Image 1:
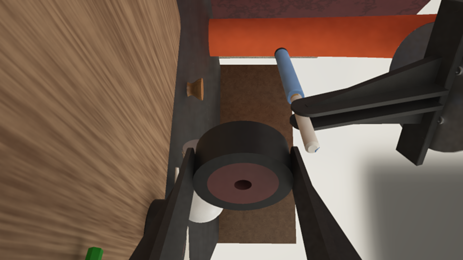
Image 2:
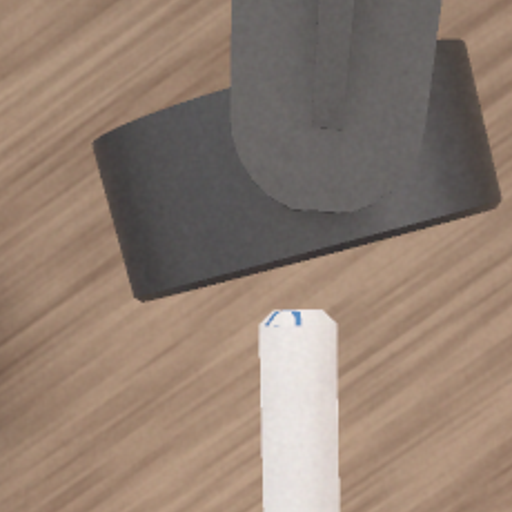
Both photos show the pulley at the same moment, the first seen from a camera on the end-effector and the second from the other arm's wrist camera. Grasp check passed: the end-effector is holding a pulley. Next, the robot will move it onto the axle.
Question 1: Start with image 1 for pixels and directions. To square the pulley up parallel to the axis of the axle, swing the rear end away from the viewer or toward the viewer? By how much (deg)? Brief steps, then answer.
Leading end at [242, 152]
10 mm back along its center line: [242, 169]
If it were straight, that would be at [242, 165]
The difference has a component of 4.0 px away from the viewer
At about 1.74 px/mm, that's 4.0 / 1.74 = 2.3 mm
Its rear end leans asin(2.3 / 10) = 13° that way, so its leading end points toward the viewer
=> toward, 13°

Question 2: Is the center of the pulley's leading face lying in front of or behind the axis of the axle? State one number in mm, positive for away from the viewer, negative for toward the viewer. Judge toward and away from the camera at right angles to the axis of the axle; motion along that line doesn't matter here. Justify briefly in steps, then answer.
Image 1: leading end at [242, 152], axle at [312, 149]
Image 2: leading end at [317, 255], axle at [297, 310]
Let g be the gap along the axis, d the offset away from image 1's camera, and s the offset to the right in image 1
s ≈ -33.6 mm
In image 1 it looks -8.2 mm out along the axis: 0.62 g + 0.78 d + 0.13 s = -8.2
In image 2 it looks 6.3 mm out along the axis: 1.0 g - 0.01 d - 0.03 s = 6.3
Solving: g = 5.2 mm, d = -9.0 mm
=> -9.0

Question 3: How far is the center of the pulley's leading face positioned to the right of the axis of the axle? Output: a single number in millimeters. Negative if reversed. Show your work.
Leading end at [242, 152], axle at [312, 149]
Gap along the axis ≈ 5.1 mm
Pushed straight on, it lands at [241, 145]
Its miss has a component of 69.3 px to the left
Scale that way ≈ 2.06 px/mm
Offset = 69.3 / 2.06 = 33.6 mm
=> -33.6

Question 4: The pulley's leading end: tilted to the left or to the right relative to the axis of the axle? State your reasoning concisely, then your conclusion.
Leading end at [242, 152]
10 mm back along its center line: [242, 169]
If it were straight, that would be at [242, 165]
The difference has a component of 0.8 px to the left
At about 2.2 px/mm, that's 0.8 / 2.2 = 0.4 mm
Its rear end leans asin(0.4 / 10) = 2° that way, so its leading end points to the right
=> right
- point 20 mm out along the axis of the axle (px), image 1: [321, 175]
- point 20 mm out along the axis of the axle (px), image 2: [293, 90]
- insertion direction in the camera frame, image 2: [0.02, 0.99, 0.15]
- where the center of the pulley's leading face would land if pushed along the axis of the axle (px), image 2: [318, 299]
